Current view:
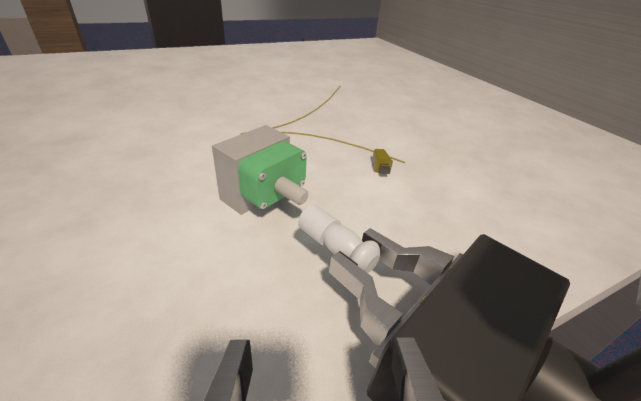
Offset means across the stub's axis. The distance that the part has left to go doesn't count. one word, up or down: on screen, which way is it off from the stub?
down

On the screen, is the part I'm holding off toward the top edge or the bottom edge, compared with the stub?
bottom

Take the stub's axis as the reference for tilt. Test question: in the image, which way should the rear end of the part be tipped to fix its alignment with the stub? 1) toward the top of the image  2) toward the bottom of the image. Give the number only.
1

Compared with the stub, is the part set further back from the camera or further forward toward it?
Further forward

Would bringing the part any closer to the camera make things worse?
Yes

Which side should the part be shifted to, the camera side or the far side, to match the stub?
The far side, 6.7 mm.

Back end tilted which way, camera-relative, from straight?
Toward the camera.

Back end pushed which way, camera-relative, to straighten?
Away from the camera.

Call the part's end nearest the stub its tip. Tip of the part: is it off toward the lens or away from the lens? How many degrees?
Away from the lens, 3°
